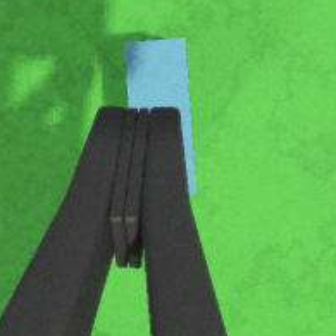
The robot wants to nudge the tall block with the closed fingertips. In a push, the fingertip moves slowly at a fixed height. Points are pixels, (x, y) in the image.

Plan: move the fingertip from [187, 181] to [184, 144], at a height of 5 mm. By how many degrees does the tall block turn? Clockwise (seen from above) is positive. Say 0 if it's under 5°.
0
